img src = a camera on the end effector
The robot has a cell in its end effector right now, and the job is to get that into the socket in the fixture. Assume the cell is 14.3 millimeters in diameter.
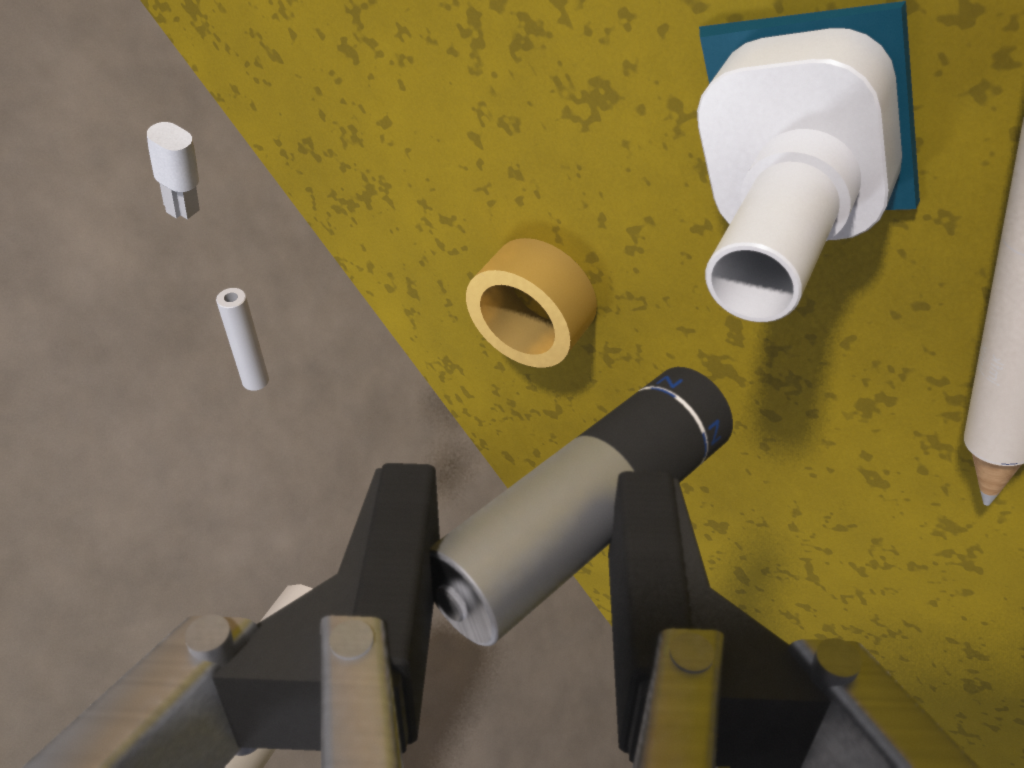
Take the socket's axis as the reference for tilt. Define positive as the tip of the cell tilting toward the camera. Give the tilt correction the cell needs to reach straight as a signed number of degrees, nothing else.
2

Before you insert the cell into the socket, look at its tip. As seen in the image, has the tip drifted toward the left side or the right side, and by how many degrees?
The right side, 18 degrees

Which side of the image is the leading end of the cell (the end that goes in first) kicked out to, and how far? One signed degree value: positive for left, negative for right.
-18°

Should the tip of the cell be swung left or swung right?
It should be swung left.

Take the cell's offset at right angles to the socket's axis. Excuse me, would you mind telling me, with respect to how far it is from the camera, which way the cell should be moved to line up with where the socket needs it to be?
Farther from the camera

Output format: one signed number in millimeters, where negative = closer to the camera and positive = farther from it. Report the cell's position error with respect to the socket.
-1.3

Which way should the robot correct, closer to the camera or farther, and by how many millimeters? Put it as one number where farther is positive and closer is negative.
+1.3 mm

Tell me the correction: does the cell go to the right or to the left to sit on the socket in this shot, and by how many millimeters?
To the left, 0.7 millimeters
